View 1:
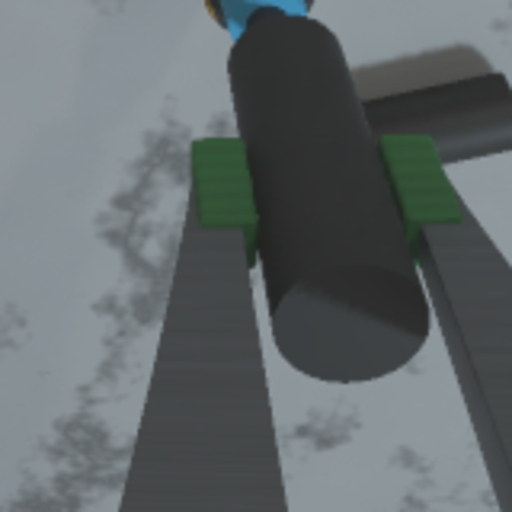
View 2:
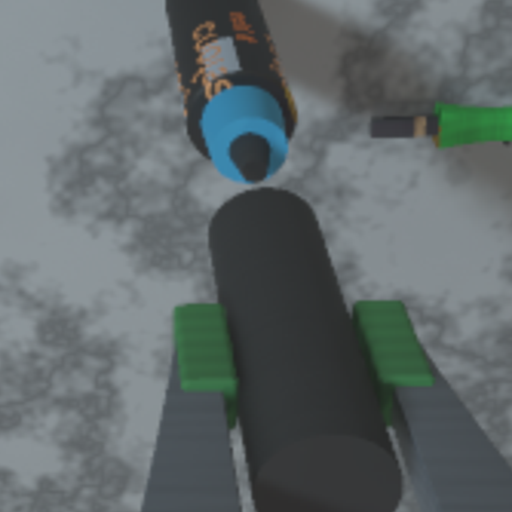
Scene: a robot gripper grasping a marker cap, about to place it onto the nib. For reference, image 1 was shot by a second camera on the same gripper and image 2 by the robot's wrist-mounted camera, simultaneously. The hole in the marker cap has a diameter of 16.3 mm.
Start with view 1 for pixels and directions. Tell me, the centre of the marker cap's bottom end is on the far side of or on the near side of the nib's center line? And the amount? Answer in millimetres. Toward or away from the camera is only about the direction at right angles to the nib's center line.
4.6 mm to the near side
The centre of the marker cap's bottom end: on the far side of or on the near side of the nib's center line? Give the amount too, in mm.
4.6 mm to the near side
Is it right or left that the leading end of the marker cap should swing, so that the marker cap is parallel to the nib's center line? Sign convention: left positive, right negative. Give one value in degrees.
0
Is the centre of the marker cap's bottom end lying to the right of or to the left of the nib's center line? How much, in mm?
1.2 mm right
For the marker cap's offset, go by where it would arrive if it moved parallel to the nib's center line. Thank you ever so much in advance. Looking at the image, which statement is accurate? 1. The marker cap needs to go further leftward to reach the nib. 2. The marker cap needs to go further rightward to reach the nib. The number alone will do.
1
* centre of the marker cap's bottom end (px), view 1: (285, 62)
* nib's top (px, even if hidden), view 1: (273, 47)
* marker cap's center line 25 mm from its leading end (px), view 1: (312, 168)
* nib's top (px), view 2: (255, 172)
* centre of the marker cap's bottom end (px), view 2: (263, 233)
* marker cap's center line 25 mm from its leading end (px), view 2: (289, 337)
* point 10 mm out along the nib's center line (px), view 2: (263, 205)
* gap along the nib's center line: 11.2 mm
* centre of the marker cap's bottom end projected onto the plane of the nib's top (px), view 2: (253, 195)
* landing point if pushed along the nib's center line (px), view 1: (275, 23)
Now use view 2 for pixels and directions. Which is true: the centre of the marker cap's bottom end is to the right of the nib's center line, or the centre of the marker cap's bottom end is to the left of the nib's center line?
left
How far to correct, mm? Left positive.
-1.2 mm
